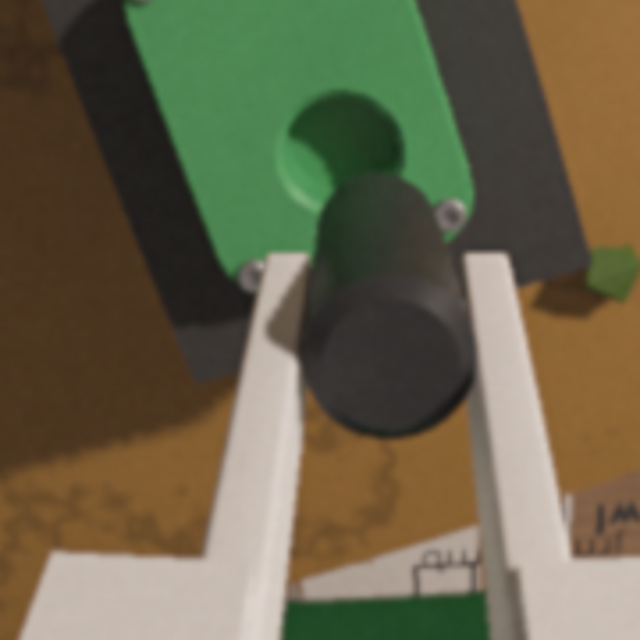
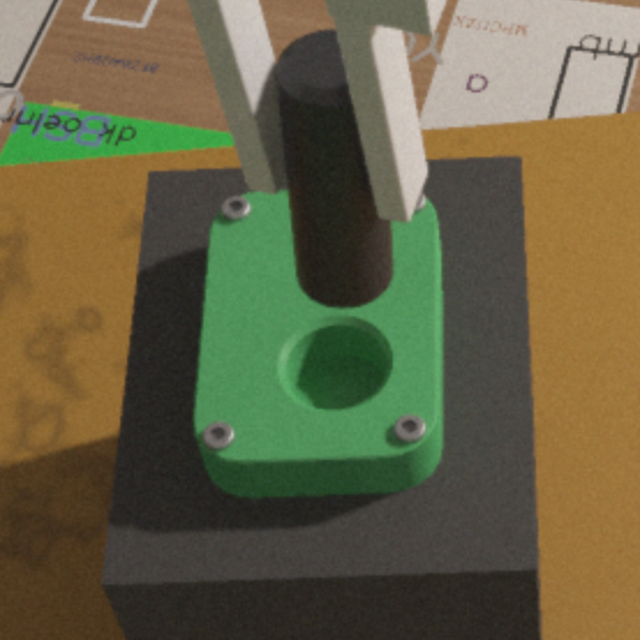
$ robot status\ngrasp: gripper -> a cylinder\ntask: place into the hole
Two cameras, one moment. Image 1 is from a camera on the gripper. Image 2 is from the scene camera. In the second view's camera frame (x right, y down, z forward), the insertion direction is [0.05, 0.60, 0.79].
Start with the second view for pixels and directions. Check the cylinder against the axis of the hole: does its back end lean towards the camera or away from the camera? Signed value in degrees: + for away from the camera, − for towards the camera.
3.2

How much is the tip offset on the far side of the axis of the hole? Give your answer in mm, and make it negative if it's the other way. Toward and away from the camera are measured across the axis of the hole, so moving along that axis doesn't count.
-5.3

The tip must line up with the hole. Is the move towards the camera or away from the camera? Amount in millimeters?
Away, 5.3 mm

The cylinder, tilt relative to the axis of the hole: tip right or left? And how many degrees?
Left, 3.9°

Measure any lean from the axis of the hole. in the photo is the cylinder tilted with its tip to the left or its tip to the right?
left
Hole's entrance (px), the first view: [340, 154]
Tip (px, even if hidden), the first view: [377, 230]
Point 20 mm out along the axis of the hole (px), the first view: [335, 186]
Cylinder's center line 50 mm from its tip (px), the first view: [389, 346]
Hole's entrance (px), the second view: [335, 363]
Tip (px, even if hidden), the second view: [345, 277]
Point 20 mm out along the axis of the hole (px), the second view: [324, 305]
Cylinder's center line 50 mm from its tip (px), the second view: [331, 83]
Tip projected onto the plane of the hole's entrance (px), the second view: [363, 380]
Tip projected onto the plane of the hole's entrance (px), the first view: [378, 166]

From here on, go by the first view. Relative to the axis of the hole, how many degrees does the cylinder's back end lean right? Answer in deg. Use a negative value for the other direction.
1.5
